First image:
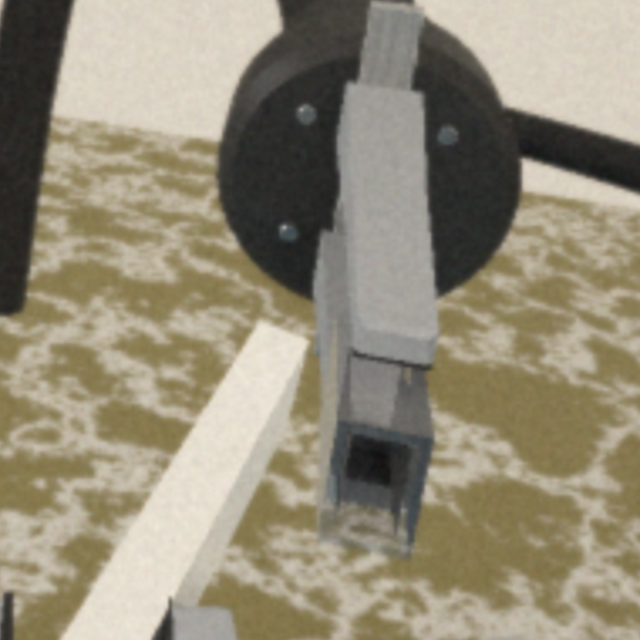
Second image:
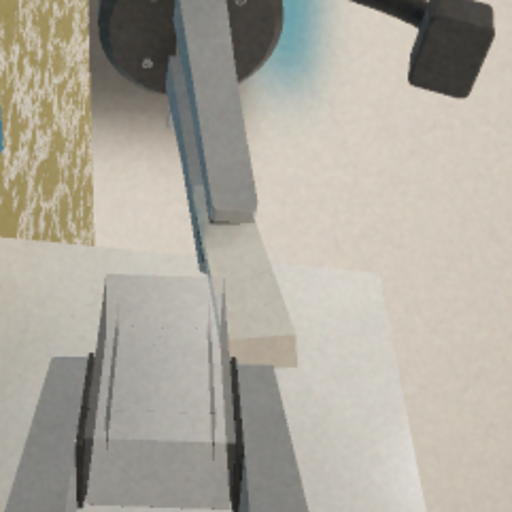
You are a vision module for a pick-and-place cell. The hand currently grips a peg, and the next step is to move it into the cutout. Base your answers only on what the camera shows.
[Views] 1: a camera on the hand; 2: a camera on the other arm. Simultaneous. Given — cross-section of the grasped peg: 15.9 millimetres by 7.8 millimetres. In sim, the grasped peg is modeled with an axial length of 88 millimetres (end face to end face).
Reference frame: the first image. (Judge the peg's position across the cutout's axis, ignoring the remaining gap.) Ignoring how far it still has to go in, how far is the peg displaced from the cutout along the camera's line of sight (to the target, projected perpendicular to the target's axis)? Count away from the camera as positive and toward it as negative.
-23.5 mm

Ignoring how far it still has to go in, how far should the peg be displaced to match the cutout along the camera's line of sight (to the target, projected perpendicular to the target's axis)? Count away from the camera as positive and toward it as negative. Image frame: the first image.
+23.5 mm

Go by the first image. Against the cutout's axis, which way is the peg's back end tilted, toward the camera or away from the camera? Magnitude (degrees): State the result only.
Away, 1°

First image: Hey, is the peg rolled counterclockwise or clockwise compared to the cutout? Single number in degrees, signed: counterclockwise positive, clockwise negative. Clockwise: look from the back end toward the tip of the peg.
-5

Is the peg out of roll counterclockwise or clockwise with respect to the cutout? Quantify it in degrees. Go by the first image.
Clockwise, 5°

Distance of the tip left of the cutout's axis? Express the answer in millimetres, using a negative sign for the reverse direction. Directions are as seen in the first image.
+15.5

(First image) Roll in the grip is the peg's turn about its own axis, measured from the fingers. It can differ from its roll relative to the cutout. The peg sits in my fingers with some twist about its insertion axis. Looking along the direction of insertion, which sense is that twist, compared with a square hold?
Clockwise

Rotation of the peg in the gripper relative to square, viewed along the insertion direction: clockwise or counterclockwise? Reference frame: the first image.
Clockwise

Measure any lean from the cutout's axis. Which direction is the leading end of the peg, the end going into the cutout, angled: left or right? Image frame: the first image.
right
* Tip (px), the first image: (273, 374)
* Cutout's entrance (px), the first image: (373, 491)
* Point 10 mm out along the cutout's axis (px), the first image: (375, 531)
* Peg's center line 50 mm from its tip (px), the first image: (152, 591)
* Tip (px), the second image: (260, 353)
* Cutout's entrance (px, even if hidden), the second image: (163, 305)
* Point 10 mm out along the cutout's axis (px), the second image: (164, 271)
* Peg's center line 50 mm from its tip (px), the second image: (232, 248)
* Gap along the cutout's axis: 6.6 mm
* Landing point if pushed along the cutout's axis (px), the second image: (263, 378)
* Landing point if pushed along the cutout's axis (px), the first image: (275, 352)
